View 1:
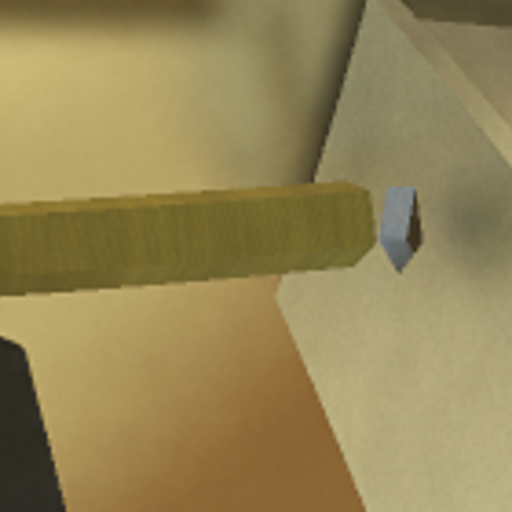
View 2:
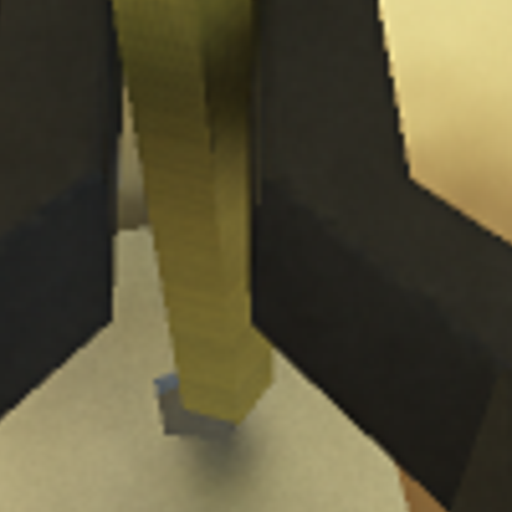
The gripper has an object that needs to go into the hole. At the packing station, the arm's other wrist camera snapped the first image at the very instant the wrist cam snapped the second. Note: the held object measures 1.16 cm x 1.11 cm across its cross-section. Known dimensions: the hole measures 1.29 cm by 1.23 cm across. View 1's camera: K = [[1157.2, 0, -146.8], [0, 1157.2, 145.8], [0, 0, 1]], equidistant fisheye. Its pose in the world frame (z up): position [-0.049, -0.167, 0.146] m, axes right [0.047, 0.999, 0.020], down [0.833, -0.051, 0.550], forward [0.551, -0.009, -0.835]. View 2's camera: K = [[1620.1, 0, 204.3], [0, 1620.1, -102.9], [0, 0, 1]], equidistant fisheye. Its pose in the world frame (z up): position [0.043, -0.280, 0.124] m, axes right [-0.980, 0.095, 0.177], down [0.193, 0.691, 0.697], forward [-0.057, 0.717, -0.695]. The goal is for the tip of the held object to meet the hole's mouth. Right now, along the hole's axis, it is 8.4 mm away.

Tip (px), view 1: (359, 222)
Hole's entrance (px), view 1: (400, 225)
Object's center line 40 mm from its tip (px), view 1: (72, 244)
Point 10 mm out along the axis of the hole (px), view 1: (337, 225)
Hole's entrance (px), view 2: (201, 400)
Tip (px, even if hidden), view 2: (224, 383)
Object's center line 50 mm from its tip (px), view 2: (198, 169)
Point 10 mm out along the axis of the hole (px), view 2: (201, 363)
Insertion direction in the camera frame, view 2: [0.00, 0.71, 0.71]
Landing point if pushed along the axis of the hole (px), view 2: (223, 414)
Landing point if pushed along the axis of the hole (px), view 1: (412, 222)
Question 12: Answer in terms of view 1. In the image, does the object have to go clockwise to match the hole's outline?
No.
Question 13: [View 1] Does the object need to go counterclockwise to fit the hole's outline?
Yes
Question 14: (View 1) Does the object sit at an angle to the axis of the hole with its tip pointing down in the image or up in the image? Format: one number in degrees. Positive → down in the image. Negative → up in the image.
-4.9
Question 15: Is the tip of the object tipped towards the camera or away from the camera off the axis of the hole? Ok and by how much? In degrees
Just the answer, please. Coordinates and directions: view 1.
Towards, 0.3°
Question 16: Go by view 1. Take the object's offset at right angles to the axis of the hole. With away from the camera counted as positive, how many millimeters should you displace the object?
3 mm
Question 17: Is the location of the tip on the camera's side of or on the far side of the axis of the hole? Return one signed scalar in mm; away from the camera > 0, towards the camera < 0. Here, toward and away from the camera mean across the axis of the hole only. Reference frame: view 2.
-2
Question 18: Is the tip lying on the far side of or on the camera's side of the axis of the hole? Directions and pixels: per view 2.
Camera's side
